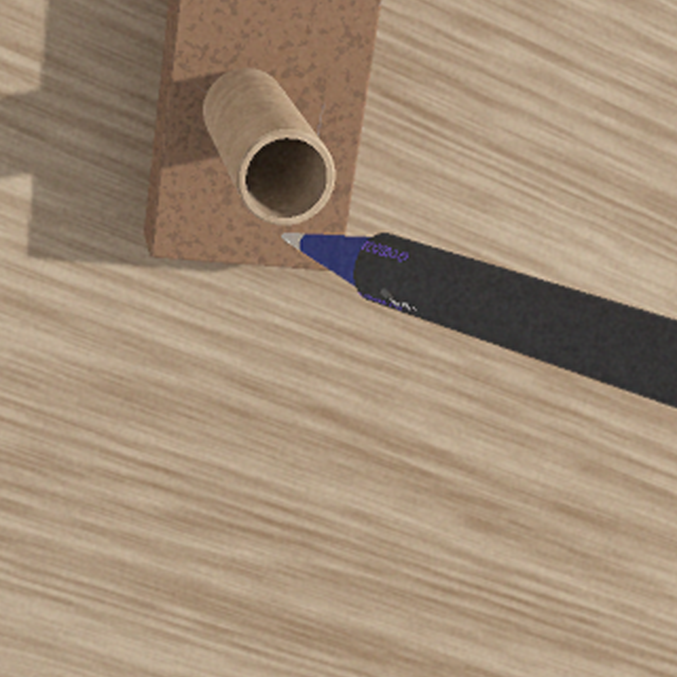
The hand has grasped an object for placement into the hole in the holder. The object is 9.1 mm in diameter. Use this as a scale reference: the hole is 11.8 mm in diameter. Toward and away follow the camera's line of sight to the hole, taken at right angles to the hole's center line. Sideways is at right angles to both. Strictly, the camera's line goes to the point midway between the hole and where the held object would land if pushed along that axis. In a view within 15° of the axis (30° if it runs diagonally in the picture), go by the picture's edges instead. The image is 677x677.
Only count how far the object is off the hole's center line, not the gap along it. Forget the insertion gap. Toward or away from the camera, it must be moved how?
Toward the camera
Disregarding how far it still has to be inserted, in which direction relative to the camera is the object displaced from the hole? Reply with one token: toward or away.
away
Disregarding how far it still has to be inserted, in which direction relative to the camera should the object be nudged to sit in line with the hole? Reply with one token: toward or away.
toward
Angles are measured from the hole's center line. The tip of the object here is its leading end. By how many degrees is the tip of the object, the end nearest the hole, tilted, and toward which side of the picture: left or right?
28° to the left
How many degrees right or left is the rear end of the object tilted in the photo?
28° right.
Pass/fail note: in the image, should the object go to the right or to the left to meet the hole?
To the right
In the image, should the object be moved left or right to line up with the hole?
Right
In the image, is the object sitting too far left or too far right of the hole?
Left
